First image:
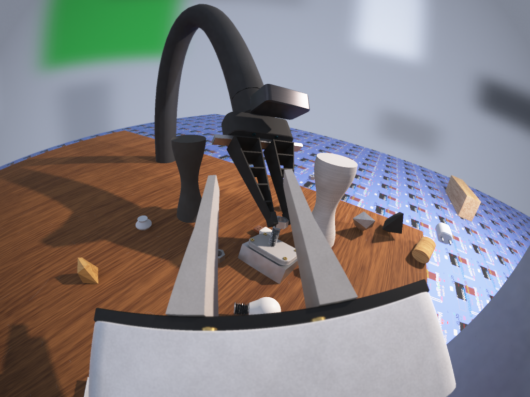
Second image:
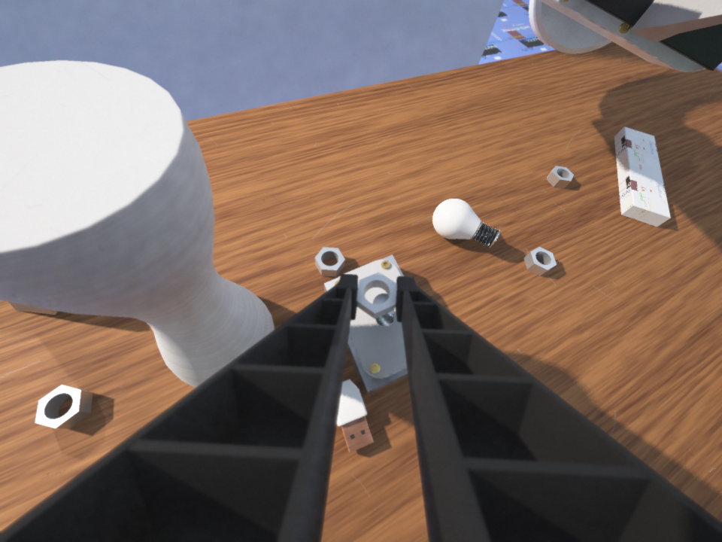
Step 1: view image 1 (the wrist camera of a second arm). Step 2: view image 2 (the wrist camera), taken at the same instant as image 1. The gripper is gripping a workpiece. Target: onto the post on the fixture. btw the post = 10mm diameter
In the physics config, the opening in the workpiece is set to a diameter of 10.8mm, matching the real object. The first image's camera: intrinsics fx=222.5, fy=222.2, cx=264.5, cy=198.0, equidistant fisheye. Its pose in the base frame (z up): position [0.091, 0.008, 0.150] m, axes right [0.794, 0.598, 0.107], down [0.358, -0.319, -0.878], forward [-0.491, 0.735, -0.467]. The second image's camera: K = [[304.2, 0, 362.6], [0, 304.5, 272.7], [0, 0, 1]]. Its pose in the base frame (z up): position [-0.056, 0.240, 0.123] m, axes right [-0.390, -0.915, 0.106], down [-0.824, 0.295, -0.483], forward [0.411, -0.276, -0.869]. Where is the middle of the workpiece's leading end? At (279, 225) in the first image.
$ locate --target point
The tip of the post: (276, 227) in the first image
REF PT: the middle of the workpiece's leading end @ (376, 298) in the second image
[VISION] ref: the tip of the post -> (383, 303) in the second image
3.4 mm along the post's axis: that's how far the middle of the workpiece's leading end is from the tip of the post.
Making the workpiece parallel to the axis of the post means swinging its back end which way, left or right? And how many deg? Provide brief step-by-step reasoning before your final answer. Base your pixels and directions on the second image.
Leading end at (376, 298)
10 mm back along its center line: (377, 290)
If it were straight, that would be at (375, 290)
The difference has a component of 1.8 px right
At about 2.44 px/mm, that's 1.8 / 2.44 = 0.7 mm
Its back end leans asin(0.7 / 10) = 4° that way, so its leading end points left
Final answer: 4 deg left
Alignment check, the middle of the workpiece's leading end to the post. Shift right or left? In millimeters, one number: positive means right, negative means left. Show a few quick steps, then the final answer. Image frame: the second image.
Leading end at (376, 298), post at (383, 303)
Gap along the axis ≈ 3.4 mm
Pushed straight on, it lands at (376, 301)
Its miss has a component of 6.6 px left
Scale that way ≈ 2.22 px/mm
Offset = 6.6 / 2.22 = 3.0 mm
Final answer: 3.0
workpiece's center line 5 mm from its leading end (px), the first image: (280, 221)
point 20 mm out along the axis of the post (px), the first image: (281, 212)
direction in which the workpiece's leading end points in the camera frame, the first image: [-0.16, 0.93, 0.34]
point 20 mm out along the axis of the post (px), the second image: (382, 286)
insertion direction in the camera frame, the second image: [0.08, 0.41, 0.91]
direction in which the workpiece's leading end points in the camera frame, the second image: [0.01, 0.41, 0.91]
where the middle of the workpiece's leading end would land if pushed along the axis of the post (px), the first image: (279, 228)
